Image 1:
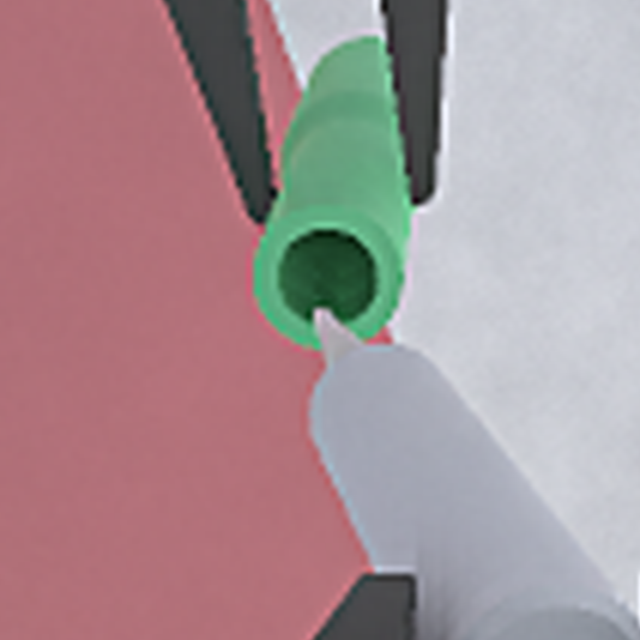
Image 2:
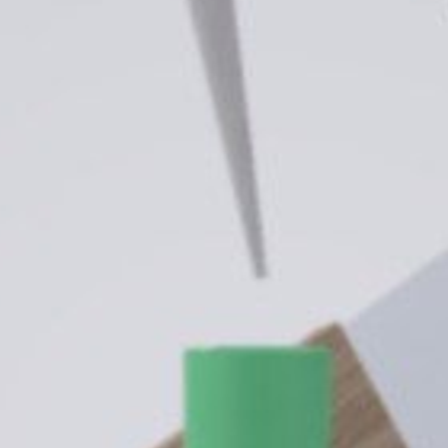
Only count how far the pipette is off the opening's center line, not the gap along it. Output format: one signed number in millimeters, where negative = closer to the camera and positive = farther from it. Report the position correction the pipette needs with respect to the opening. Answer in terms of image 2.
-2.0
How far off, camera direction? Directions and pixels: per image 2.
2.0 mm too far from the camera.
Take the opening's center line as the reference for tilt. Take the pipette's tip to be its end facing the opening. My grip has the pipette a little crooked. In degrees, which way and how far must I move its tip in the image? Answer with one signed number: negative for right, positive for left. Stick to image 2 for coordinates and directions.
11°
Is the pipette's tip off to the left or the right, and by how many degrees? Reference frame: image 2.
The right, 11°
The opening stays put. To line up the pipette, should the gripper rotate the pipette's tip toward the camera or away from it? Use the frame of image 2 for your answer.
Rotate the tip 4° toward the camera.
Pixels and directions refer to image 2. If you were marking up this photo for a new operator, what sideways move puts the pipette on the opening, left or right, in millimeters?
Left, 0.6 mm
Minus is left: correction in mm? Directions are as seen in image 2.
-0.6 mm
